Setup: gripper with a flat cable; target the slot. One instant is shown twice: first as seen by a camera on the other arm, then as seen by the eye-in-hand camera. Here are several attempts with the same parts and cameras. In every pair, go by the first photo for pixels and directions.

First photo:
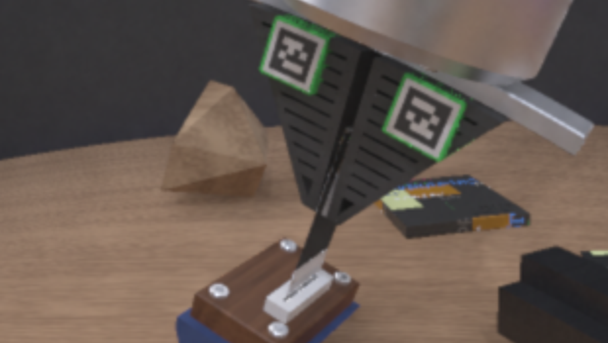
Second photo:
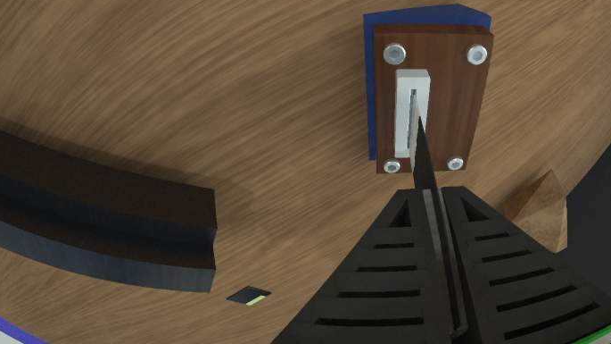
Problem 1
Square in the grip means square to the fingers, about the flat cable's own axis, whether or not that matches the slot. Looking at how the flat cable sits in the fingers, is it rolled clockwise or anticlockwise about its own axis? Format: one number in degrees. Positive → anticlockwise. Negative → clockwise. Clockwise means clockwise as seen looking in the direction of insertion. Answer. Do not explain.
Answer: 0
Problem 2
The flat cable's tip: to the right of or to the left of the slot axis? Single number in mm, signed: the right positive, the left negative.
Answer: 0.0
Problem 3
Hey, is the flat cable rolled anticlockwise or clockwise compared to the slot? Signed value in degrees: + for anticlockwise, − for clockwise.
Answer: 0
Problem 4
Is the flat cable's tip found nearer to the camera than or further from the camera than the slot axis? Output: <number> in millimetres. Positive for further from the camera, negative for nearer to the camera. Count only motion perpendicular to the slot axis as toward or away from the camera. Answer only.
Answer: 0.0
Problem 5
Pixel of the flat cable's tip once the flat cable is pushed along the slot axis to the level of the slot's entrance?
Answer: (301, 286)
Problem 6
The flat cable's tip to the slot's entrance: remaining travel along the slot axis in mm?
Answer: 2.0 mm

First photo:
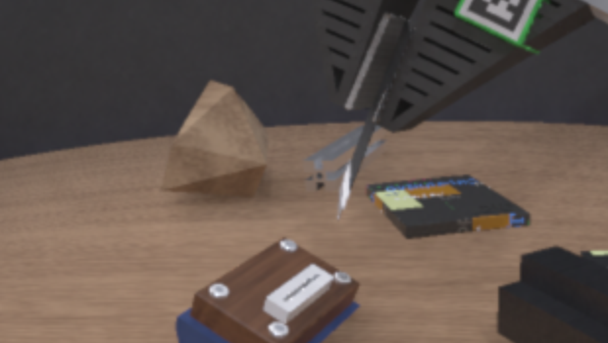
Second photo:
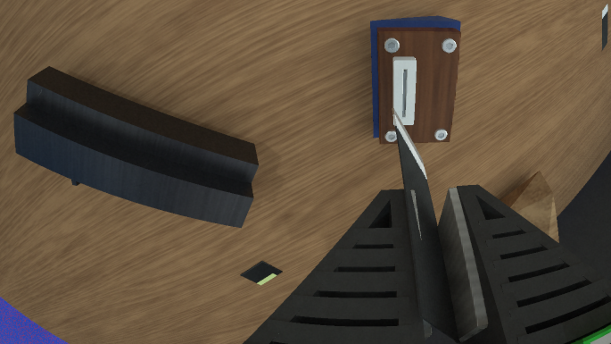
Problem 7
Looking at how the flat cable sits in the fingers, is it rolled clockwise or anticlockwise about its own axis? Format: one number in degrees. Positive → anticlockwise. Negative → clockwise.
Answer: 27
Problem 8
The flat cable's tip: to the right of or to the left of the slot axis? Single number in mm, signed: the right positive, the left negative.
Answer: 1.9
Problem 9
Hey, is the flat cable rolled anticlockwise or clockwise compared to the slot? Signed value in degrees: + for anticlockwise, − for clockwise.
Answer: 27
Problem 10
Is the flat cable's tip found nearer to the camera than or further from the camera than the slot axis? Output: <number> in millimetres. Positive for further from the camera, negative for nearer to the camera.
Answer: -3.3
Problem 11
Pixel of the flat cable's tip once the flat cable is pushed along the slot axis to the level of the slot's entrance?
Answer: (305, 294)
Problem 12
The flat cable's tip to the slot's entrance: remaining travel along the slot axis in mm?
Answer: 35.2 mm

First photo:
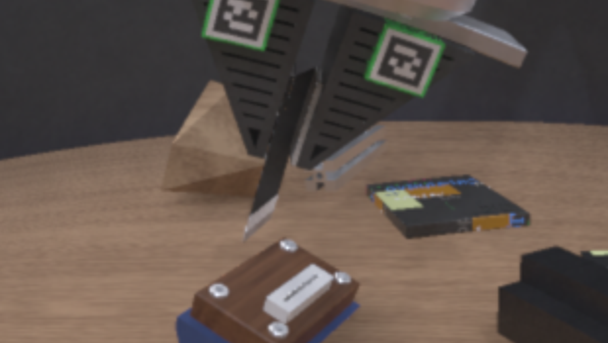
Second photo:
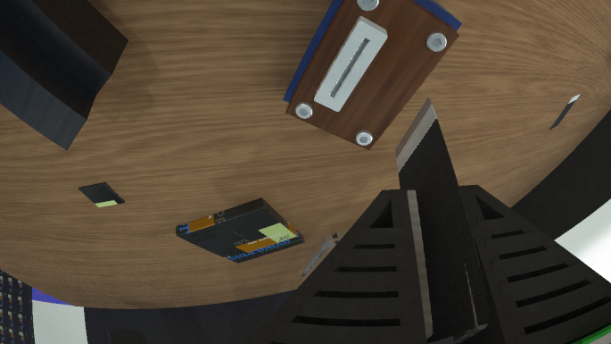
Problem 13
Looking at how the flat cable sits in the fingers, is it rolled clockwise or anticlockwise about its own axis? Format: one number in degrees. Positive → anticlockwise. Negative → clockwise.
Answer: -24
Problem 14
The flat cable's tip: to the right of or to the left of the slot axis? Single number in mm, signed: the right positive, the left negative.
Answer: -20.1
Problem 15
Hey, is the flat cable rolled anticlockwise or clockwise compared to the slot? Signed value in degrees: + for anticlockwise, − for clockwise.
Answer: 8
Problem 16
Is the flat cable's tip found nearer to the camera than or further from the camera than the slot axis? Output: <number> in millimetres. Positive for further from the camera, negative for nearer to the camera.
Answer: 10.7
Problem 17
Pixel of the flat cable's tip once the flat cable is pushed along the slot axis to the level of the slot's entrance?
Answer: (250, 251)
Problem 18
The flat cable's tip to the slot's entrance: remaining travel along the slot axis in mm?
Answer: 9.0 mm
